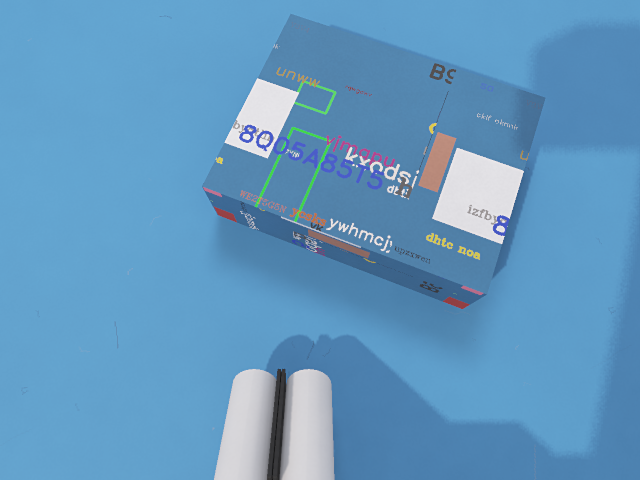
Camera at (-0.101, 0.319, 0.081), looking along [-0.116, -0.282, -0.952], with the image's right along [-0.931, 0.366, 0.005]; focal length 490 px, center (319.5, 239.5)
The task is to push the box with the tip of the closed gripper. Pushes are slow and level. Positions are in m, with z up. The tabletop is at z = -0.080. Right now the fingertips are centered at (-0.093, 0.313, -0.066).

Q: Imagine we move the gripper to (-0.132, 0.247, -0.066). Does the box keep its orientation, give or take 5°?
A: No.

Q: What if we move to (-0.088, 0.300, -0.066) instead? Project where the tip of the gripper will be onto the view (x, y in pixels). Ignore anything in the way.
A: (251, 352)

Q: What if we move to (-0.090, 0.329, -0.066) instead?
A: (291, 447)
